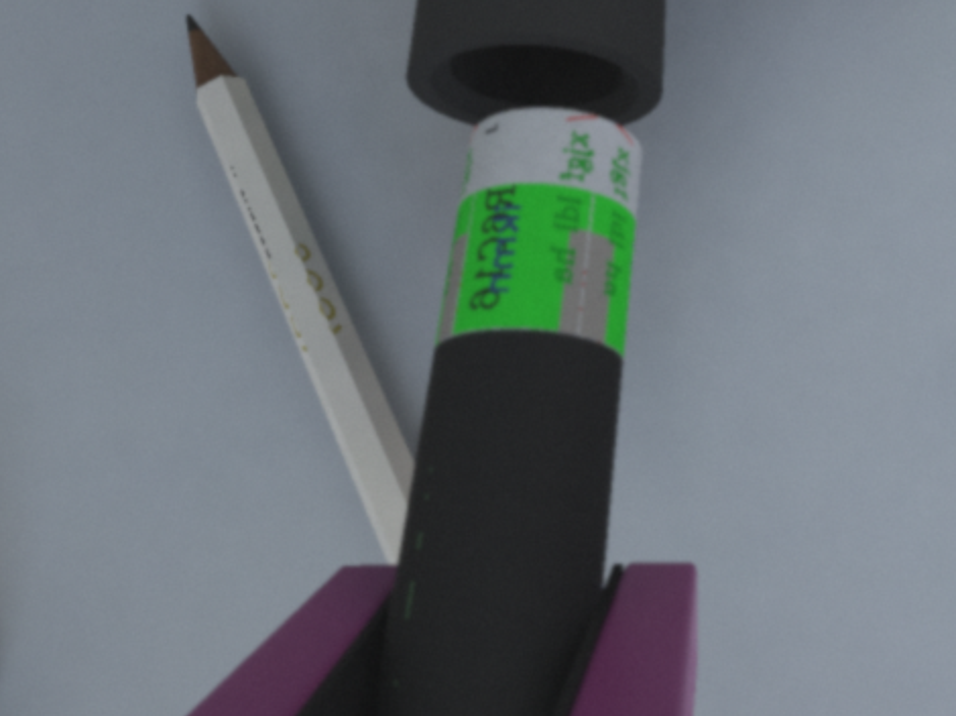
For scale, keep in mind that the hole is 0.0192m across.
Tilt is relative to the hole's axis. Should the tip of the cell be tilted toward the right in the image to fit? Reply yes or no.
no
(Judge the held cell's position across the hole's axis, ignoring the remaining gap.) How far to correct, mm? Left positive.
3 mm
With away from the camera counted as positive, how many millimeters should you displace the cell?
3 mm
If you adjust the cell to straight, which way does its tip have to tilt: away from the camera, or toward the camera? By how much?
Toward the camera, 4 degrees
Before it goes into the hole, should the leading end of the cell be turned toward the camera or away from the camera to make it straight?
toward
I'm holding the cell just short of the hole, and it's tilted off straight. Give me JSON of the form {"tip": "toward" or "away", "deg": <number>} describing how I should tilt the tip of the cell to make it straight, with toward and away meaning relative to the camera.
{"tip": "toward", "deg": 4}
